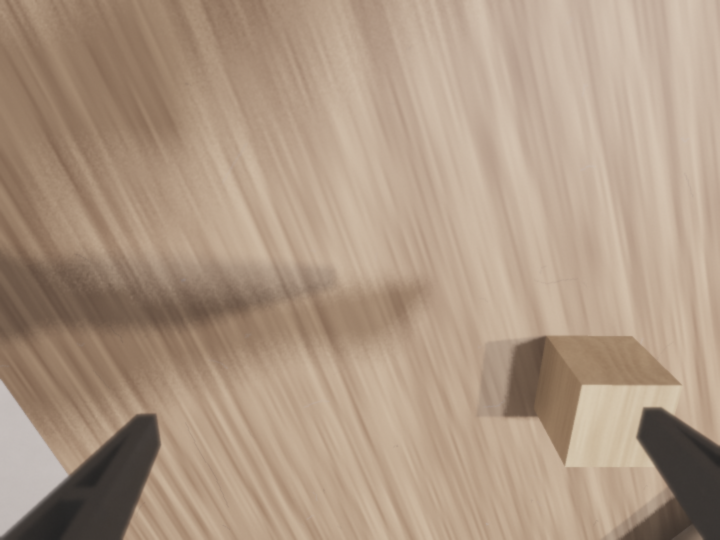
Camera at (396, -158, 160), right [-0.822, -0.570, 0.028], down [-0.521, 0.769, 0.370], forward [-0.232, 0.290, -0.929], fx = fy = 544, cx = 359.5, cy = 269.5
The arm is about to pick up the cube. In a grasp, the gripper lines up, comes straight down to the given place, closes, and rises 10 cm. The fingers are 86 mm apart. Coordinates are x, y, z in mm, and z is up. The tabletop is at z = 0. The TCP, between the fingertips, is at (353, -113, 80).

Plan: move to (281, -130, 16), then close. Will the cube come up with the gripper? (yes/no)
yes
